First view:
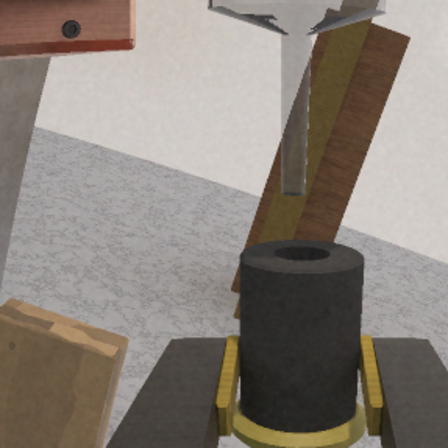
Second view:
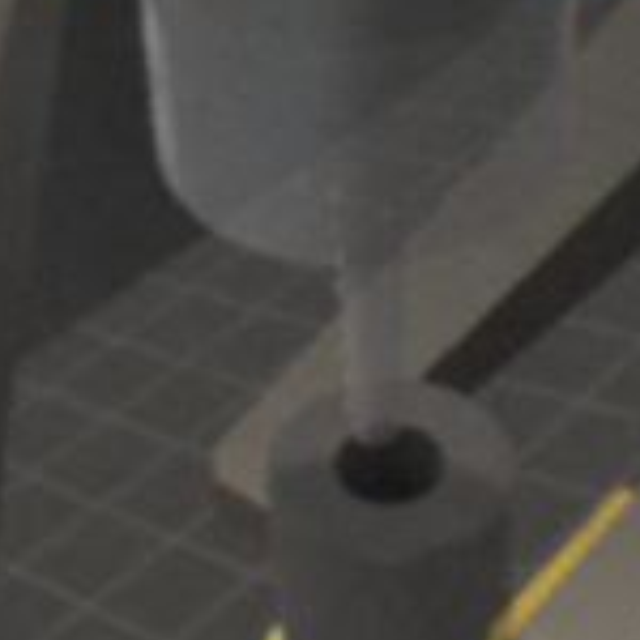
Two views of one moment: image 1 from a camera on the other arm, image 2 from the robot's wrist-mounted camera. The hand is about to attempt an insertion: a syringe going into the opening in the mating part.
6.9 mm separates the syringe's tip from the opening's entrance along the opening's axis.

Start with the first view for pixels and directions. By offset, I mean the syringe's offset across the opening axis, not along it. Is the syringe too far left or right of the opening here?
left
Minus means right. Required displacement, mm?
-1 mm
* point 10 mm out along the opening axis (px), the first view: (304, 172)
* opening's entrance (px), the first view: (302, 253)
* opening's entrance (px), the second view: (389, 463)
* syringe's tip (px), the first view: (293, 193)
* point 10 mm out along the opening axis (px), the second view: (386, 351)
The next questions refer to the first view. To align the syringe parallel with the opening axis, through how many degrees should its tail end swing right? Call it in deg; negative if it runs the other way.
0
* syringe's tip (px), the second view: (374, 426)
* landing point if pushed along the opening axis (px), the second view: (377, 501)
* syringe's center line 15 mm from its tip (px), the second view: (367, 238)
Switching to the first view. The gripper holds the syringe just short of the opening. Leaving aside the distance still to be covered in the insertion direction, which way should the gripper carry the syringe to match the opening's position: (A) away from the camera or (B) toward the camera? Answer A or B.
B
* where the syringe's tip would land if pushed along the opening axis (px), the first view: (292, 247)
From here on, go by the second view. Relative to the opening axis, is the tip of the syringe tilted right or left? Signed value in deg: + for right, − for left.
0
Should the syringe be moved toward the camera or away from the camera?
away from the camera
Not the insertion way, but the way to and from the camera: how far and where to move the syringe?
3 mm farther from the camera
